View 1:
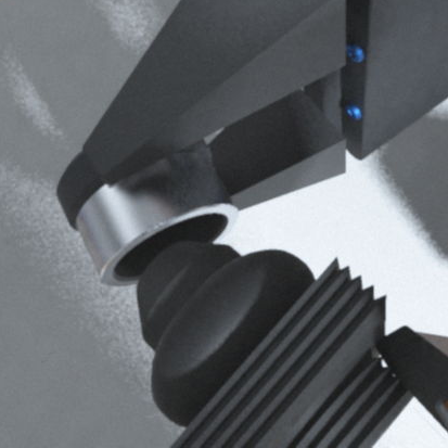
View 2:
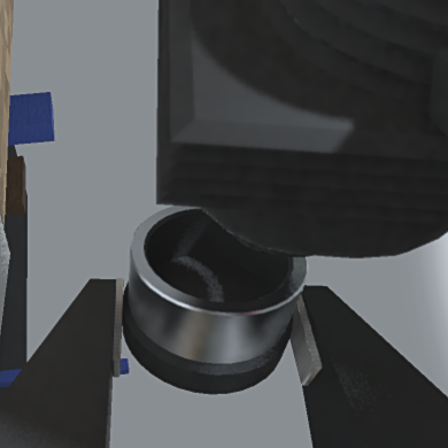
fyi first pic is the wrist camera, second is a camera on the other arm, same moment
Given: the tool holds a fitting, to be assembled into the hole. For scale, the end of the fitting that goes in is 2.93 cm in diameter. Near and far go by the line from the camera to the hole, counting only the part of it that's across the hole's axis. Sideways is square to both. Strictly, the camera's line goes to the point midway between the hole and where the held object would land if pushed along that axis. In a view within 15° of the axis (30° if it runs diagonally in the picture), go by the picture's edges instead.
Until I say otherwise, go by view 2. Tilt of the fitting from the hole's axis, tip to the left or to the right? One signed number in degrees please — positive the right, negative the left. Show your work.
Tip at [264, 218]
30 mm back along its center line: [334, 107]
If it were straight, that would be at [306, 72]
The difference has a component of 33.0 px to the right
At about 6.68 px/mm, that's 33.0 / 6.68 = 4.9 mm
Its back end leans asin(4.9 / 30) = 9° that way, so its tip points to the left
Final answer: -9

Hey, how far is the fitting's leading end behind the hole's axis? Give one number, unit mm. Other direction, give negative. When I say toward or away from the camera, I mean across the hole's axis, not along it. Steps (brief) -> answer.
View 2: tip at [264, 218], hole at [216, 249]
View 1: tip at [163, 270], hole at [171, 248]
Let g be the gap along the axis, d the offset away from view 2's camera, and s the offset to the right in view 2
s ≈ 8.1 mm
In view 2 it looks 8.5 mm out along the axis: 0.78 g + 0.62 d - 0.03 s = 8.5
In view 1 it looks -4.0 mm across the axis (right is positive): -0.98 d + 0.19 s = -4.0
Solving: g = 6.7 mm, d = 5.7 mm
Final answer: 5.7

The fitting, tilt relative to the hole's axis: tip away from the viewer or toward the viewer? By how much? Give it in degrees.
Away, 18 deg

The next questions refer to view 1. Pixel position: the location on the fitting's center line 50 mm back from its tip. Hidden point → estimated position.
[333, 428]

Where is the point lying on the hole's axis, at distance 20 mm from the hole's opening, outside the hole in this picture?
[207, 319]

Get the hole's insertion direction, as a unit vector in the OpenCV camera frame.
[-0.43, -0.81, 0.40]

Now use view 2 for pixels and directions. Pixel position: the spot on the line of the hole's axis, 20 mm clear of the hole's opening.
[233, 168]

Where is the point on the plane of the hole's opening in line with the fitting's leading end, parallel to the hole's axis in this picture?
[257, 242]

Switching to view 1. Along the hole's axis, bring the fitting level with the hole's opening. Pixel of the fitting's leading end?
[151, 246]

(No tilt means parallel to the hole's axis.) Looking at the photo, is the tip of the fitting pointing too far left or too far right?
It's pointing too far left.

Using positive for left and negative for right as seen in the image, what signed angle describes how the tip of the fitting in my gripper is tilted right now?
19°
